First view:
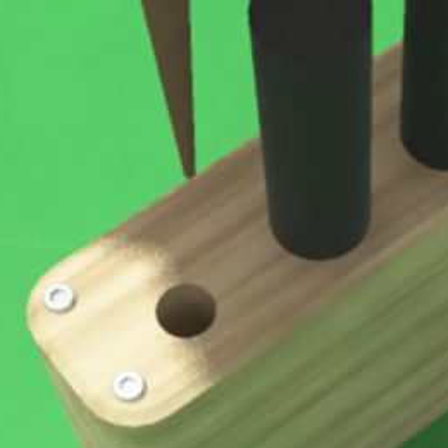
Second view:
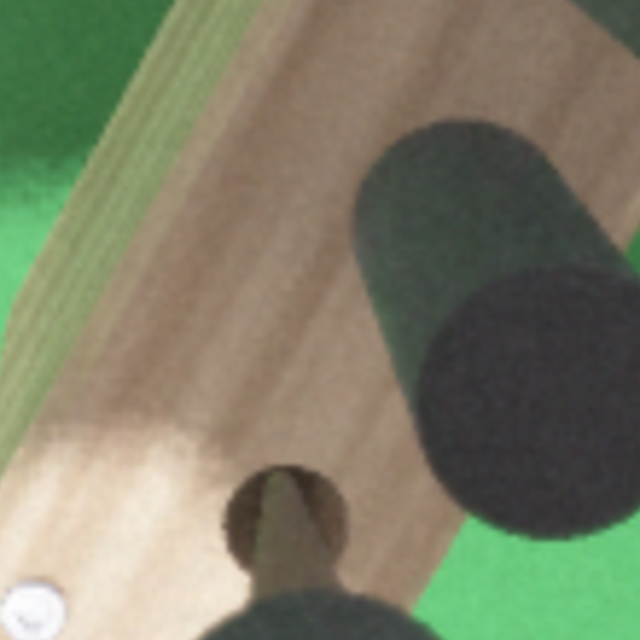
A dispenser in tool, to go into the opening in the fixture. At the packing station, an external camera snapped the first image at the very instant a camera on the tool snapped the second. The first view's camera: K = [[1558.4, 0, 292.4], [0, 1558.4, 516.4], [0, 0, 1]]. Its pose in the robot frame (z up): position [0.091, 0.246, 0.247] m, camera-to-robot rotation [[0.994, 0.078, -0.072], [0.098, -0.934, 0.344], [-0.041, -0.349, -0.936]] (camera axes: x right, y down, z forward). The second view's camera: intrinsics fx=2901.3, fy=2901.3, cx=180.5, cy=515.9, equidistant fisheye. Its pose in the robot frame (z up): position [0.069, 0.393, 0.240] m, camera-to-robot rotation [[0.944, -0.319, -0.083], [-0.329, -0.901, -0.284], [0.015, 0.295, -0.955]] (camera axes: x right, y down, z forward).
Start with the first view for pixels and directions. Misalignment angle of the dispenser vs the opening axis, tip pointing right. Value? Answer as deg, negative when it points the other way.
-2
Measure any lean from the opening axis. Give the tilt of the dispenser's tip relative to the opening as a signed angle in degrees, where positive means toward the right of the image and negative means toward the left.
-2°
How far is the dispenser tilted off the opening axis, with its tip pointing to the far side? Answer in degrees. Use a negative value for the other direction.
-4
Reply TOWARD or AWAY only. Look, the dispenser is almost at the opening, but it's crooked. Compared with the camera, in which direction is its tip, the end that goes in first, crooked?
TOWARD
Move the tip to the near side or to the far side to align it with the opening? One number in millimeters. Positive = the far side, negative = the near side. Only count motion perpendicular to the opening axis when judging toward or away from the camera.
-8
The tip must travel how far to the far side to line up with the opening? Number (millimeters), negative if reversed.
-8
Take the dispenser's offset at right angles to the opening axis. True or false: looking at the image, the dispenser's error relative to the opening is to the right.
True
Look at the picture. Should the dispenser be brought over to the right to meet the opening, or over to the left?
left
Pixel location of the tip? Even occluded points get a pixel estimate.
[189, 173]
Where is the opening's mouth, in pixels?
[186, 310]
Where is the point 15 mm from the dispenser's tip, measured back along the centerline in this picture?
[178, 90]
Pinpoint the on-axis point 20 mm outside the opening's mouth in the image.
[168, 230]
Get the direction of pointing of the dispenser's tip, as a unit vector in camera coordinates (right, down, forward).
[0.03, 0.42, 0.91]
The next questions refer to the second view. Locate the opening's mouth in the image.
[286, 526]
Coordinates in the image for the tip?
[280, 484]
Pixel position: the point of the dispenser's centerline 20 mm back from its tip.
[292, 572]
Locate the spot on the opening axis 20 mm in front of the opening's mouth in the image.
[304, 633]
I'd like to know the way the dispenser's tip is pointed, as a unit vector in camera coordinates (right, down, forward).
[0.00, -0.22, 0.97]
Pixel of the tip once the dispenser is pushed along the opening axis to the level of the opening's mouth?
[265, 395]
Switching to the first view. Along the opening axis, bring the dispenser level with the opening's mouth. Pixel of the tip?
[204, 254]
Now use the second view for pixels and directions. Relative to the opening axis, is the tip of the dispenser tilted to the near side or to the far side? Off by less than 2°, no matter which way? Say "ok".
far side
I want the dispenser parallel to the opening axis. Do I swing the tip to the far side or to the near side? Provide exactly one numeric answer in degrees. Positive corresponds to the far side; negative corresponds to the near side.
-4
